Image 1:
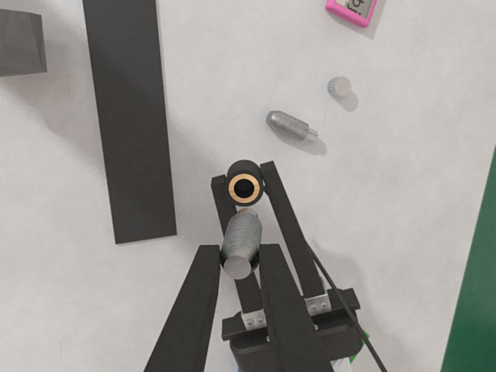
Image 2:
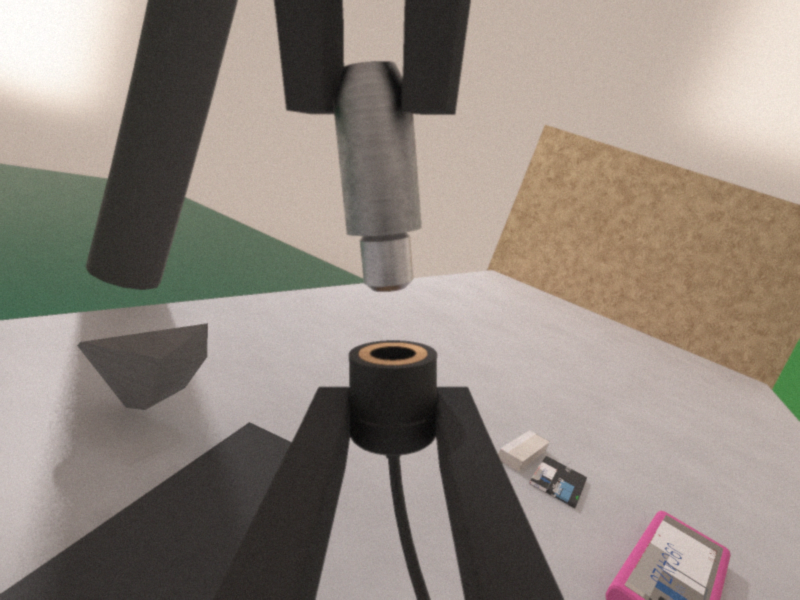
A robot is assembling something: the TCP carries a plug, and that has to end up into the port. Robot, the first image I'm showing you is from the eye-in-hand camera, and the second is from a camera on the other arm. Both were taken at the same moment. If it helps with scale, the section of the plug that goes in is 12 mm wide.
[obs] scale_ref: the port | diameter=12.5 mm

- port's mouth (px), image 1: (244, 188)
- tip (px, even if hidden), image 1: (247, 216)
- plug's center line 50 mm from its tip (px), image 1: (237, 266)
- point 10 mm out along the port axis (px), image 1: (243, 194)
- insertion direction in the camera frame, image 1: [0.00, -0.32, 0.95]
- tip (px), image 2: (389, 288)
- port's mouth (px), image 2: (392, 353)
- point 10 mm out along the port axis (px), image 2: (392, 316)
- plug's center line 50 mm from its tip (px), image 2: (369, 68)
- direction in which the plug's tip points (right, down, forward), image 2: [0.08, 0.97, 0.24]
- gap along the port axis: 19.8 mm
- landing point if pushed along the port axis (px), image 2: (389, 365)
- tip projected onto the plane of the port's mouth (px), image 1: (247, 203)
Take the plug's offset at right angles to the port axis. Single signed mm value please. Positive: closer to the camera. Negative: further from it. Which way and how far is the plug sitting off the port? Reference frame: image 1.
-9.3
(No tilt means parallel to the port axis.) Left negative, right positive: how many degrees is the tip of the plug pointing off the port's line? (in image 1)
4°
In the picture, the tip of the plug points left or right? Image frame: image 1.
right
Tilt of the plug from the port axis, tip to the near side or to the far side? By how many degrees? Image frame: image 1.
near side, 2 deg
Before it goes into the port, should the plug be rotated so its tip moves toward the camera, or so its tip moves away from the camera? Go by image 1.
It should be rotated so its tip moves away from the camera.
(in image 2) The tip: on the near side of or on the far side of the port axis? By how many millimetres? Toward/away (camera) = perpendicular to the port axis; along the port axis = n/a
near side, 9.6 mm
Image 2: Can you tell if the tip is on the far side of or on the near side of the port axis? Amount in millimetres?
near side, 9.6 mm
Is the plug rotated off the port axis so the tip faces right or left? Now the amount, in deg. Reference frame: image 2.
right, 5 deg
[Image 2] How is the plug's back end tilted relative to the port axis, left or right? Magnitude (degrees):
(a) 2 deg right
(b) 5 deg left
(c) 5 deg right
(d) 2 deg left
b
